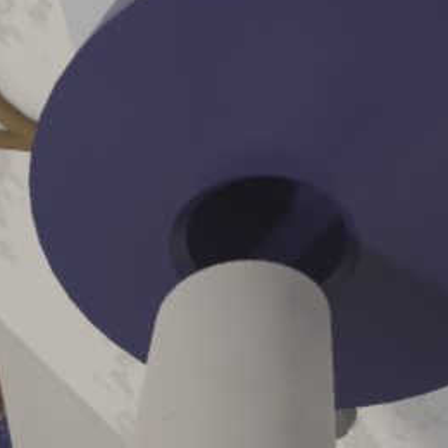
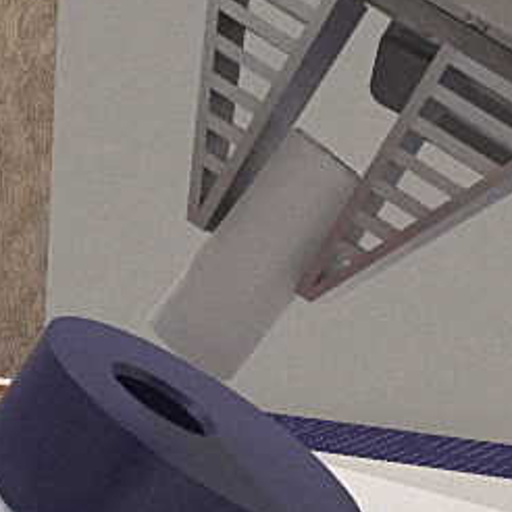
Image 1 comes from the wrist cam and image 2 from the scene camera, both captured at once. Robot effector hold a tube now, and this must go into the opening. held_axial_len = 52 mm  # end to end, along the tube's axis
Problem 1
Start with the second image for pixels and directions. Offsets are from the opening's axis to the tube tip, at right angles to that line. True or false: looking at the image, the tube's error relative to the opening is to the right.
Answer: False
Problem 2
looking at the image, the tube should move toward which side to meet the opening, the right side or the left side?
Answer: the right side
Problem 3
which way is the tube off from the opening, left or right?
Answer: left
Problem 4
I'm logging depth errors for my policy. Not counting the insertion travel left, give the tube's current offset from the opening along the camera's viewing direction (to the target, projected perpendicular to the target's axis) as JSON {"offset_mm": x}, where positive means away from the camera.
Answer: {"offset_mm": -1.0}
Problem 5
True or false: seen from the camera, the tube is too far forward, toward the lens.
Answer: True
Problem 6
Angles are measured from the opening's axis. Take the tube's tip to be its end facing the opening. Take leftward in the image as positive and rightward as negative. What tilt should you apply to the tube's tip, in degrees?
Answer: -4.2°
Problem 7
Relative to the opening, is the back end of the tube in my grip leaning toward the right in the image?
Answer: Yes
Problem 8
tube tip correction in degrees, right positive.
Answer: 4.2
